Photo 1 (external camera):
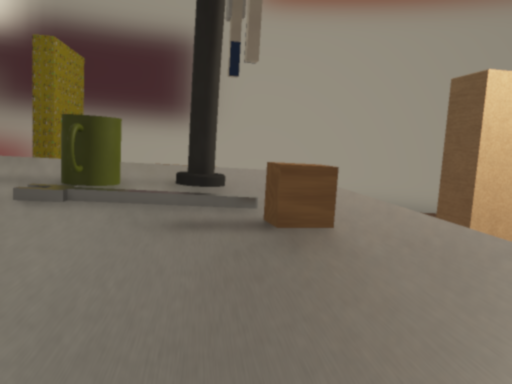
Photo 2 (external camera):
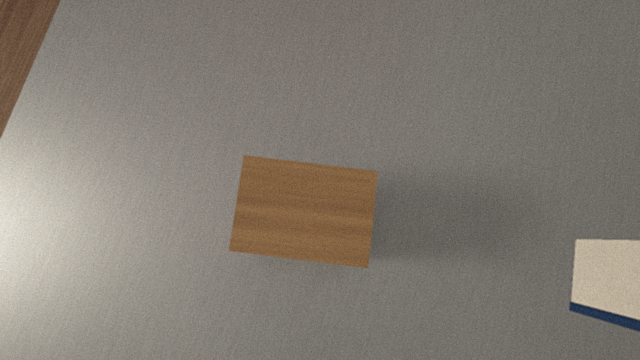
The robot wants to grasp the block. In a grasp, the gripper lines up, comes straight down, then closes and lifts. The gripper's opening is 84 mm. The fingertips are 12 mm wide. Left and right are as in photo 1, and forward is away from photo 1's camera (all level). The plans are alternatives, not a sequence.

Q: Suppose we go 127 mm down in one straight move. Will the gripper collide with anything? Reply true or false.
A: false

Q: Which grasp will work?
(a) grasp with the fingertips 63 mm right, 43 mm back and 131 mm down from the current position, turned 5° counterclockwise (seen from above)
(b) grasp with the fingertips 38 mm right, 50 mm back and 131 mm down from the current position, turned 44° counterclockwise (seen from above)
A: (a)

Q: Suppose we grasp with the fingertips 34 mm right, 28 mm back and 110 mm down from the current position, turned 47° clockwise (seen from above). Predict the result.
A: It slips out as the fingers close.

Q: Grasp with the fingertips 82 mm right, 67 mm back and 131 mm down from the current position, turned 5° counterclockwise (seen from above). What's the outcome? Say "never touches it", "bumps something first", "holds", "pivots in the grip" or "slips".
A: bumps something first

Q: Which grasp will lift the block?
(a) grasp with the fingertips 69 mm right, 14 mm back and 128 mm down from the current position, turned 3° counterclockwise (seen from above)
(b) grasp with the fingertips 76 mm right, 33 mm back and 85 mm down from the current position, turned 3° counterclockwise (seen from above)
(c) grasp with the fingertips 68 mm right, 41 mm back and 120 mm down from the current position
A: (c)

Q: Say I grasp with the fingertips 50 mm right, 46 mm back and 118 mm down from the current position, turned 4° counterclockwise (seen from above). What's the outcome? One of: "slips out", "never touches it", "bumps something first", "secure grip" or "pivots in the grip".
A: secure grip

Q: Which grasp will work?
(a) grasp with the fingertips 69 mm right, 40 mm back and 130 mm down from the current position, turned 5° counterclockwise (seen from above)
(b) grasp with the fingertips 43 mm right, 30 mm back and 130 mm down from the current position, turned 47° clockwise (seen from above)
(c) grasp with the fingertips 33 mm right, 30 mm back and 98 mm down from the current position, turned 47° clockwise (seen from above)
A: (a)

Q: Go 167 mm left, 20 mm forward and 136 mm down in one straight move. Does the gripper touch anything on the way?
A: No.
